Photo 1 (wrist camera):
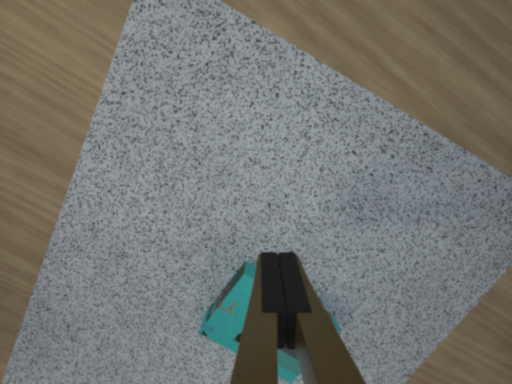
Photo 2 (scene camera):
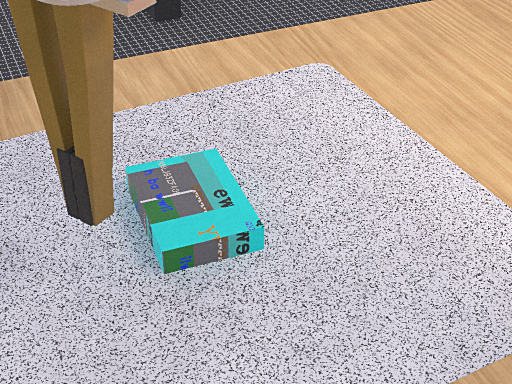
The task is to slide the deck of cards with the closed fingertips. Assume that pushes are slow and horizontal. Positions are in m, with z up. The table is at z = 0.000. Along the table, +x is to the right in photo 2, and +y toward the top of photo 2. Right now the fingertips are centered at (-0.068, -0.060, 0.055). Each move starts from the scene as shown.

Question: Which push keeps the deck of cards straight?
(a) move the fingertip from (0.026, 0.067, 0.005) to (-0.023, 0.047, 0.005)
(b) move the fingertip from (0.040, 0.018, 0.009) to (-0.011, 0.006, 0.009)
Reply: (b)

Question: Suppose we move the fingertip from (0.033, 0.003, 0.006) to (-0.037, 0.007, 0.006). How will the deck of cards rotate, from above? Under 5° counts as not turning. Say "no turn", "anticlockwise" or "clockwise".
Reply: no turn

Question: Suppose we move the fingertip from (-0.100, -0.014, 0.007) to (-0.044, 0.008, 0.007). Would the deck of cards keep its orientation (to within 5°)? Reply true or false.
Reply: false

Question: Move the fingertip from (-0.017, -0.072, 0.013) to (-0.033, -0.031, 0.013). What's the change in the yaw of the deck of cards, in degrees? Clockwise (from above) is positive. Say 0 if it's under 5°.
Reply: 14

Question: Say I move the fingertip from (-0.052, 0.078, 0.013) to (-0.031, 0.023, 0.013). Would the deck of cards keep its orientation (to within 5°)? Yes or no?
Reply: Yes

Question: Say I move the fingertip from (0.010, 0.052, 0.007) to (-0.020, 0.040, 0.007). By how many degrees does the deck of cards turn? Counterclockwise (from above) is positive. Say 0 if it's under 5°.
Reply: 20
